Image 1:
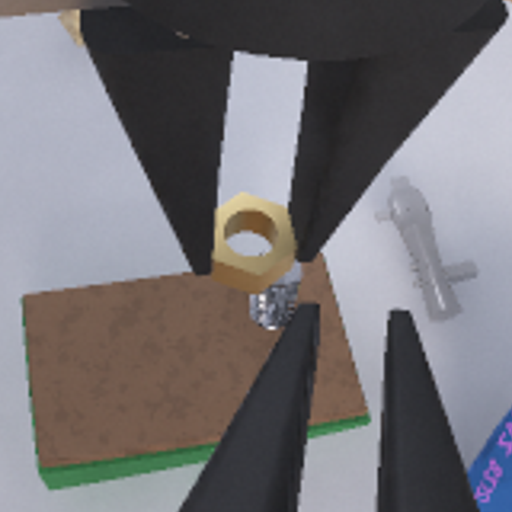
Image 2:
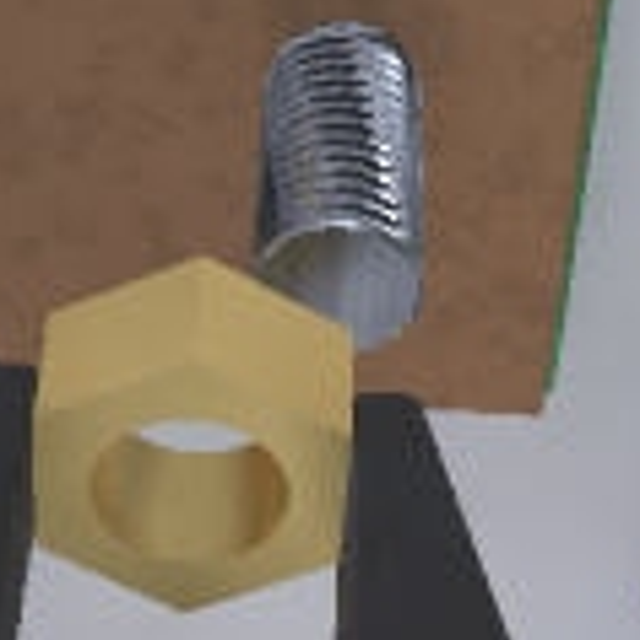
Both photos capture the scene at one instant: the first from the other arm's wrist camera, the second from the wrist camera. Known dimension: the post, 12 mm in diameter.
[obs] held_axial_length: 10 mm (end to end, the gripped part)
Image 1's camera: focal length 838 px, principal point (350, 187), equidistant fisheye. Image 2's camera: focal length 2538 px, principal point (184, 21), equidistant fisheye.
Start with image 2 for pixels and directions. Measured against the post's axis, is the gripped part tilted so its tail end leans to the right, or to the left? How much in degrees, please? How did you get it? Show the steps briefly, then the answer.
Leading end at (197, 384)
10 mm back along its center line: (189, 491)
If it were straight, that would be at (187, 487)
The difference has a component of 1.9 px to the right
At about 16.24 px/mm, that's 1.9 / 16.24 = 0.1 mm
Its tail end leans asin(0.1 / 10) = 1° that way, so its leading end points to the left
So: right, 1°
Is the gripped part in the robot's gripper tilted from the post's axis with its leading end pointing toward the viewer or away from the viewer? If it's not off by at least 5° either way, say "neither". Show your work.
If it were straight, the gripped part would be seen about 40° from end-on
It's seen about 42° from end-on
Its tail end leans 42 - 40 = 2° away from the viewer, so its leading end points toward the viewer
So: neither
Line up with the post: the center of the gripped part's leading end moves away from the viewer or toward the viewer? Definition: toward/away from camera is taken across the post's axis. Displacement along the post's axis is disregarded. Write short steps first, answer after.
Image 2: leading end at (197, 384), post at (337, 290)
Image 1: leading end at (247, 254), post at (279, 265)
Let g be the gap along the axis, d the offset away from image 2's camera, and s the offset to the right in image 2
s ≈ -8.8 mm
In image 2 it looks 6.4 mm out along the axis: 0.62 g + 0.79 d + 0.03 s = 6.4
In image 1 it looks 1.3 mm out along the axis: 0.5 g - 0.8 d + 0.31 s = 1.3
Solving: g = 9.6 mm, d = 0.9 mm
So: toward
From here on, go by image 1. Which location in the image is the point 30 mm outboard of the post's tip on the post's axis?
(291, 197)
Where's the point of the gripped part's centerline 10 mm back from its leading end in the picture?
(250, 233)
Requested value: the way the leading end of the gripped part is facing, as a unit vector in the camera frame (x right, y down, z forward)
[-0.18, 0.55, 0.82]
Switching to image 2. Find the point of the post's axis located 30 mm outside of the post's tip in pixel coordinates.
(327, 604)
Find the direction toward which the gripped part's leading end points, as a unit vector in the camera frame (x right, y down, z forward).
[0.05, -0.55, 0.83]
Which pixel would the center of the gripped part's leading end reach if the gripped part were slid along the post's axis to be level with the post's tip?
(206, 293)
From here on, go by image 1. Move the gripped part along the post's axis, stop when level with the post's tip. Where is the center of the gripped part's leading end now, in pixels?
(245, 274)
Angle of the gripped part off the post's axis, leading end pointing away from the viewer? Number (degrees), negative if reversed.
1
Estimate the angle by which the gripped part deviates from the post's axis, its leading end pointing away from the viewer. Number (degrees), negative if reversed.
1
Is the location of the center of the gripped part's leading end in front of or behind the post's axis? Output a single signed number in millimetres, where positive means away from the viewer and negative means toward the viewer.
-3.8
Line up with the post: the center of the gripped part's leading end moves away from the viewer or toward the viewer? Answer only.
away
